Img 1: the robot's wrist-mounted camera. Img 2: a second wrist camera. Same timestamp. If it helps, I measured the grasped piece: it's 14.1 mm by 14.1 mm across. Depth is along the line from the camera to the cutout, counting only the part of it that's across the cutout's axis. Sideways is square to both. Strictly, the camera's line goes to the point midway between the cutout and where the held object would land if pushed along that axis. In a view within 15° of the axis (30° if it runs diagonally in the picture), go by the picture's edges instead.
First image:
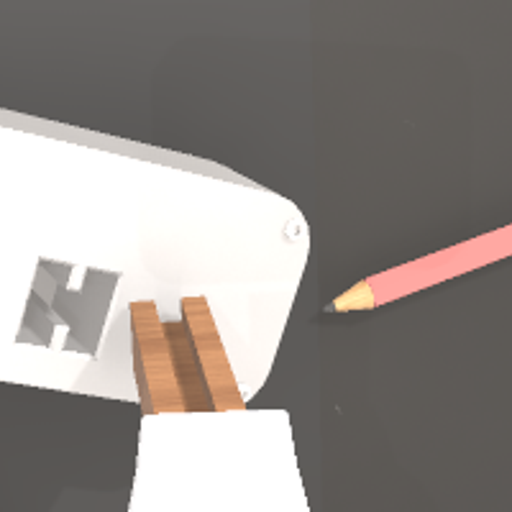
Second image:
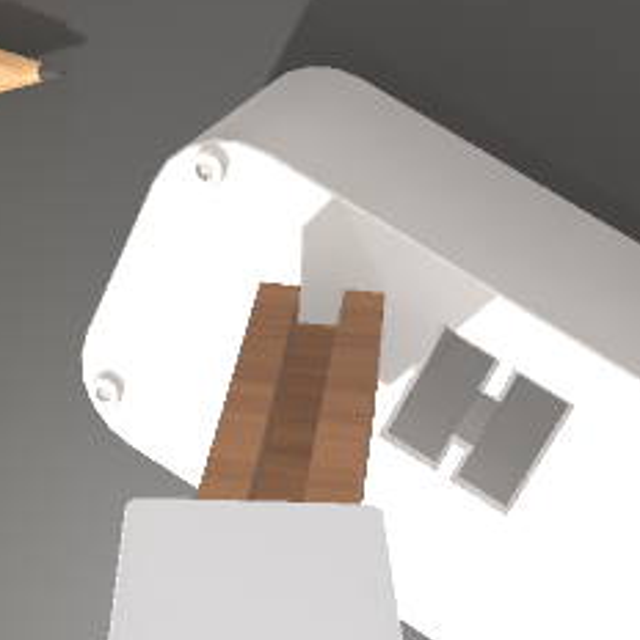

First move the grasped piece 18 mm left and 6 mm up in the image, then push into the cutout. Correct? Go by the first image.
Not yet. Tilt the grasped piece's back end 17° right and 3° up in the image, pivoting on its tip. Twist it 21° clockwise, as seen from its back end. Then make that move, and slide it straight in.
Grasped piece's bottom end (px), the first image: (168,333)
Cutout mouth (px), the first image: (69,309)
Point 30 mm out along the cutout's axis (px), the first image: (129,368)
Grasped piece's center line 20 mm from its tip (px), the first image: (181,379)
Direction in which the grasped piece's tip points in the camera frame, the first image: [-0.10, -0.40, 0.91]
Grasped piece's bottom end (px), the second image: (318,343)
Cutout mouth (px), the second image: (474,421)
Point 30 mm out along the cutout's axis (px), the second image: (382,554)
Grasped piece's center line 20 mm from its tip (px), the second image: (301,426)
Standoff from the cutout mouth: 4 mm
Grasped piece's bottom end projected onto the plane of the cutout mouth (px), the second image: (330,331)
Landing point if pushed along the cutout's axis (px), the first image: (161,327)
